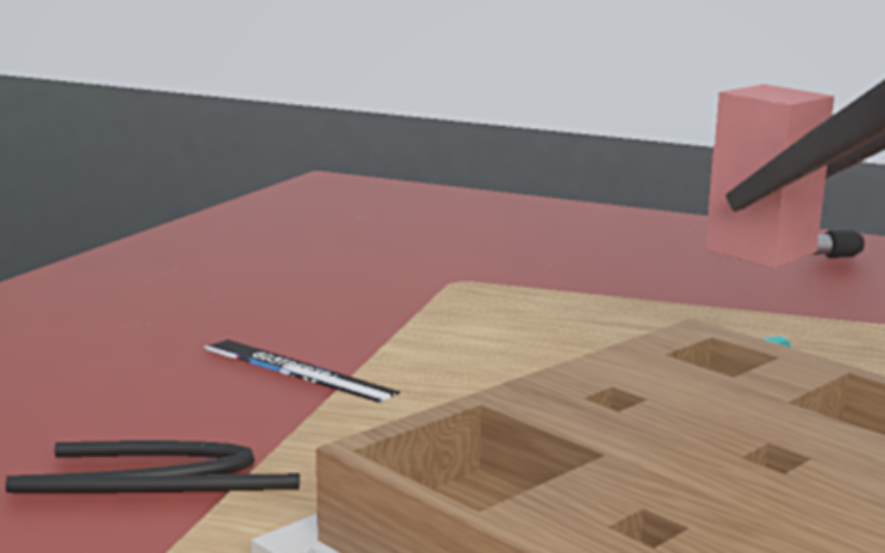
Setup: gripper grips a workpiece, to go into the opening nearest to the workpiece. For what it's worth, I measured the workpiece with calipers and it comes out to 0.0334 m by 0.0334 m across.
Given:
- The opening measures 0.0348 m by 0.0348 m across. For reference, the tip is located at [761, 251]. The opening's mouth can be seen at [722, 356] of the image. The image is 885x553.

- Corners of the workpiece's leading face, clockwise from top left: [705, 249], [749, 234], [816, 252], [773, 268]
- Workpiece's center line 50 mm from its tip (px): [773, 132]
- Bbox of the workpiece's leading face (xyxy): [705, 234, 816, 268]
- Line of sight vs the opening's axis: 70.5°
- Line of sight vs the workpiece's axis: 73.4°
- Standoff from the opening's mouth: 44 mm
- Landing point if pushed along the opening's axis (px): [751, 349]
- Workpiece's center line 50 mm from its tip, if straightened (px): [773, 131]

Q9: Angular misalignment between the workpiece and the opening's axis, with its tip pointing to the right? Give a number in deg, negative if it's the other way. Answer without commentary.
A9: +0.2

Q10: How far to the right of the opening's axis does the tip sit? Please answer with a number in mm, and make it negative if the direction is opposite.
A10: +12

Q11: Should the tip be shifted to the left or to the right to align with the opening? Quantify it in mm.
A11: Left, 12 mm

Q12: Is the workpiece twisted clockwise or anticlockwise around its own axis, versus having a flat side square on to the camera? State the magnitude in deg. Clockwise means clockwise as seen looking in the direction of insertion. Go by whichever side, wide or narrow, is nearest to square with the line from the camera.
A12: Clockwise, 31.3°

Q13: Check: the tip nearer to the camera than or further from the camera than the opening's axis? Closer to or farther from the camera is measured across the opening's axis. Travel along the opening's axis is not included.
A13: Further

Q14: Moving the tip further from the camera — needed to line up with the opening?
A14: No

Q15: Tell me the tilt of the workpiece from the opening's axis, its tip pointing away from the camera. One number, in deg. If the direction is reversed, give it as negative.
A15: +2.3
